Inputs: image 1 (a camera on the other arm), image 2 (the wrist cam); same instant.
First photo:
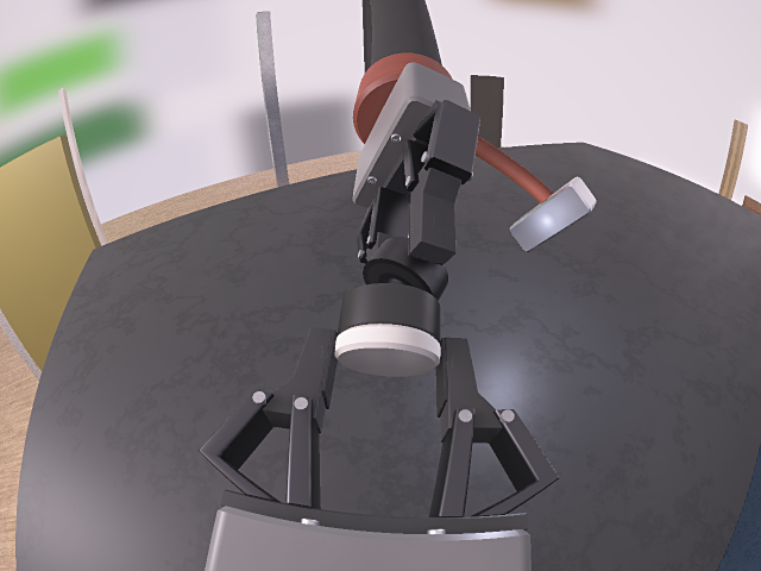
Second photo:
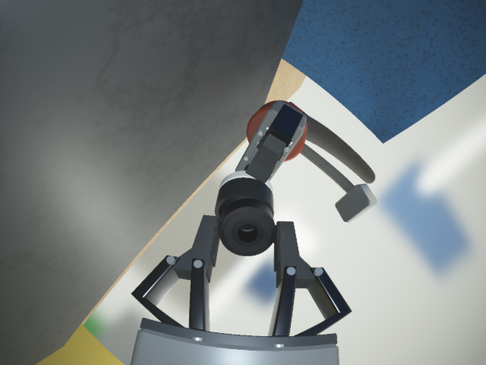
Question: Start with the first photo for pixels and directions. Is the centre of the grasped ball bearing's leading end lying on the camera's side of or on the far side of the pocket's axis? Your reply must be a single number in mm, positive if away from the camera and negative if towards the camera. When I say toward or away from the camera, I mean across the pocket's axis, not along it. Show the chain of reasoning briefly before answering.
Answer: The first photo: leading end at (397, 289), pocket at (390, 308)
The second photo: leading end at (247, 222), pocket at (244, 214)
Let g be the gap along the axis, d the offset away from the first photo's camera, and s the offset to the right in the first photo
s ≈ 2.3 mm
In the first photo it looks 8.0 mm out along the axis: 0.9 g - 0.44 d = 8.0
In the second photo it looks 2.6 mm across the axis (right is positive): -0.93 d + 0.36 s = 2.6
Solving: g = 8.0 mm, d = -1.9 mm
Answer: -1.9

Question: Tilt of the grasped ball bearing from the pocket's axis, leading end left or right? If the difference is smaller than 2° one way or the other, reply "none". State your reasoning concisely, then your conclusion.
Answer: Leading end at (397, 289)
10 mm back along its center line: (408, 274)
If it were straight, that would be at (398, 270)
The difference has a component of 9.8 px right
At about 2.26 px/mm, that's 9.8 / 2.26 = 4.3 mm
Its back end leans asin(4.3 / 10) = 25° that way, so its leading end points left
Answer: left

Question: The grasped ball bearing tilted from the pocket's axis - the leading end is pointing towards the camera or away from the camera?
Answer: towards
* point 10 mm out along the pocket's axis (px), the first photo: (392, 287)
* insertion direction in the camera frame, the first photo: [-0.08, 0.86, -0.50]
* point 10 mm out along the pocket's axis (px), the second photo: (242, 226)
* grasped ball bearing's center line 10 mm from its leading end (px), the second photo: (247, 229)
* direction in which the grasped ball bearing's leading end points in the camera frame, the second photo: [-0.01, -0.27, 0.96]
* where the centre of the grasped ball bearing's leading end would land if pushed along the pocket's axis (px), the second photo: (247, 213)
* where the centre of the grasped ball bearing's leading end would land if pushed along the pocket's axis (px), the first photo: (396, 306)

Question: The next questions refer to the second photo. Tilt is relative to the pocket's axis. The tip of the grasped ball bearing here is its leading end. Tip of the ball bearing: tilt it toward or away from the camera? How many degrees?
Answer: Toward, 26°
